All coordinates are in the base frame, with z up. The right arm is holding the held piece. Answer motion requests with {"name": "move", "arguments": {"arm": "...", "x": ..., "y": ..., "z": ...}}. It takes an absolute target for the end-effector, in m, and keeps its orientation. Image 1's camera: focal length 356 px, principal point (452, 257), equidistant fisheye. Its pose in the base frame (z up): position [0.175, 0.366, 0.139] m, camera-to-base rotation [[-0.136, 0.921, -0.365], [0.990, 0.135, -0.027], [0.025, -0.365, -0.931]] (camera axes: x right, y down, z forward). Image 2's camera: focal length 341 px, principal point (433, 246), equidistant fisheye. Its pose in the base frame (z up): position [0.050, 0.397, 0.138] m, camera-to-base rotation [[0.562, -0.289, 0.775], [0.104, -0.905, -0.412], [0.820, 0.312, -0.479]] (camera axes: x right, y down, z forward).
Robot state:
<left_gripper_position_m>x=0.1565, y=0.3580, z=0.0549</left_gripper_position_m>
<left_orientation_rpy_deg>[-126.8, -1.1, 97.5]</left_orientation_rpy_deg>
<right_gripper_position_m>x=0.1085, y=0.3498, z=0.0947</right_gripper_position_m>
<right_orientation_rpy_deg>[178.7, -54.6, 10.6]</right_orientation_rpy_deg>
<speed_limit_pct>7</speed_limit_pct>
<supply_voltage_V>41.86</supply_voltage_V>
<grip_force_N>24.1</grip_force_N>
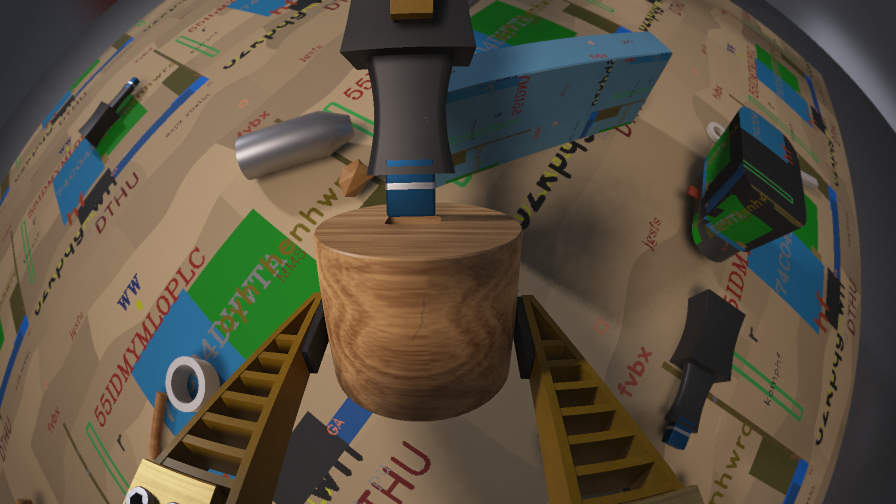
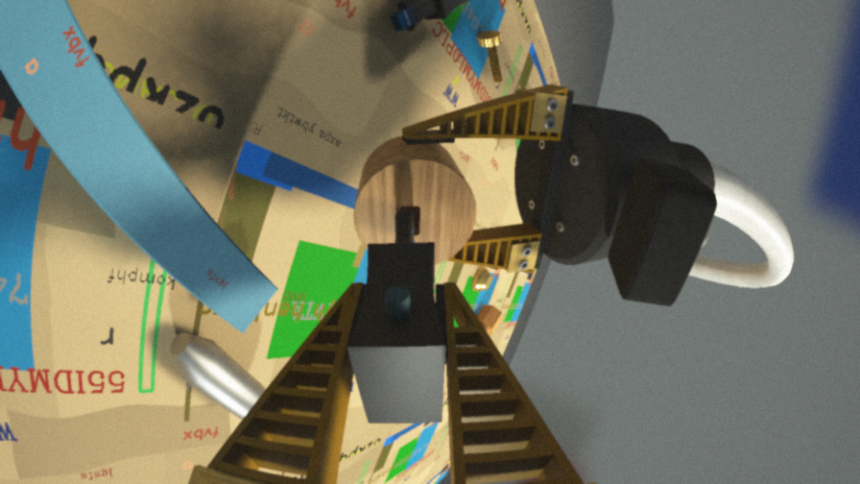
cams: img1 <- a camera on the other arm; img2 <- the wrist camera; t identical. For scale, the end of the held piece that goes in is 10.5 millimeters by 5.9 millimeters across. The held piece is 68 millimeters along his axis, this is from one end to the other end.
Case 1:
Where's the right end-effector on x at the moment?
0.1085
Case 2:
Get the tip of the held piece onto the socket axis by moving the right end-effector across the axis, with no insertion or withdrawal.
{"name": "move", "arguments": {"arm": "right", "x": 0.1095, "y": 0.3505, "z": 0.0959}}
